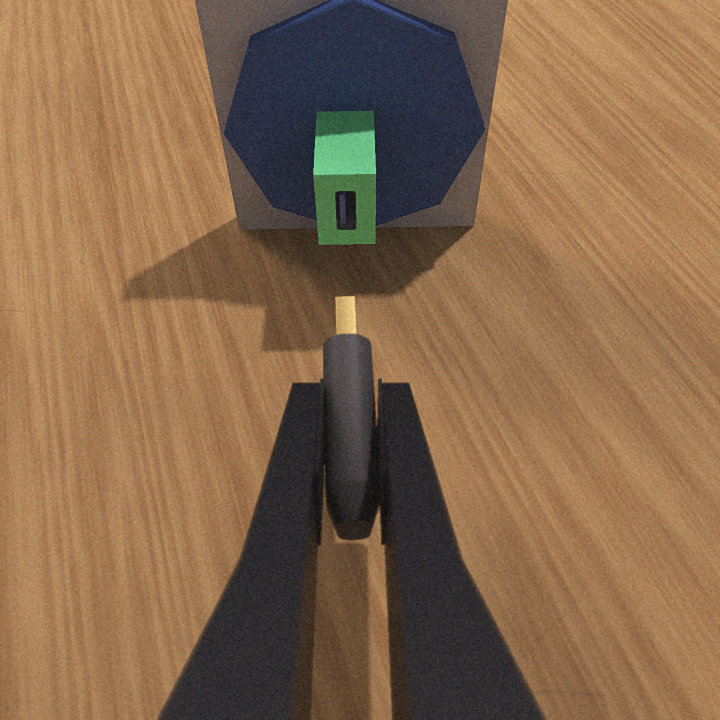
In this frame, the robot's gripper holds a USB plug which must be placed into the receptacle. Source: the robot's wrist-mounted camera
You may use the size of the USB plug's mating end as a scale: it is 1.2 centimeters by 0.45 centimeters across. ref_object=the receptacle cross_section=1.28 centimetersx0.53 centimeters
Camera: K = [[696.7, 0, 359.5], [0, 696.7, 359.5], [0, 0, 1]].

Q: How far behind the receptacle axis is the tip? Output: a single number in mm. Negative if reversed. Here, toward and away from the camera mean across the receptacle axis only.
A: -0.3
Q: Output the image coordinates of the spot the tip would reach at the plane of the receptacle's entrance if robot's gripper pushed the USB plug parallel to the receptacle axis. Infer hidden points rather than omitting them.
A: (345, 210)
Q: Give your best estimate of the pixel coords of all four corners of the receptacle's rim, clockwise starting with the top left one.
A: (334, 191), (355, 190), (356, 229), (336, 230)
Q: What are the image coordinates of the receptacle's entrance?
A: (346, 211)
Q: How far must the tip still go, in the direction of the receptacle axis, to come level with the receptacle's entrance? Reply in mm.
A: 35.8 mm
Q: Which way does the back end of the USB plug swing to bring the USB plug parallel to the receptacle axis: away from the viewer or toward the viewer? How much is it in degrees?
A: toward, 6 degrees
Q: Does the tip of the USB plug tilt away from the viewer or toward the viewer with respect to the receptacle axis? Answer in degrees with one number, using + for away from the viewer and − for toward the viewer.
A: -6
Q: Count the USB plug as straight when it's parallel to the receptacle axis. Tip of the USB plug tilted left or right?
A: Left
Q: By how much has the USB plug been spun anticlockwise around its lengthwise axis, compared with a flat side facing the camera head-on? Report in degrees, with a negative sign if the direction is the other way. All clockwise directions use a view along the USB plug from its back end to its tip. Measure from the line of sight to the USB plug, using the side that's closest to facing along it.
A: -1
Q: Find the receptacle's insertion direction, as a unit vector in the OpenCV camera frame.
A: [-0.01, -0.78, 0.62]
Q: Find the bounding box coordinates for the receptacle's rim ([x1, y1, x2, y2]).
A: [334, 190, 356, 230]
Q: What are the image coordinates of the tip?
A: (345, 312)
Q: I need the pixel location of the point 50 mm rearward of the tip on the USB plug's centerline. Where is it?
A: (354, 524)
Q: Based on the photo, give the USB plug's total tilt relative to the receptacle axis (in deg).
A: 6 degrees
